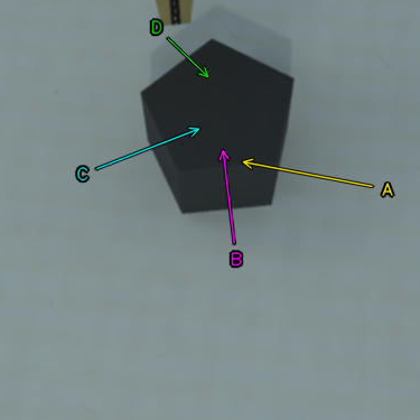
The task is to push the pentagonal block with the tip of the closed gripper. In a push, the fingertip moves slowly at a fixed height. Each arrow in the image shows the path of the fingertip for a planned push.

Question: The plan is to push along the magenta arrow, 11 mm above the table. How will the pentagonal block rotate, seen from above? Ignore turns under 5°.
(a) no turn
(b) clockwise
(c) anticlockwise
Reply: a
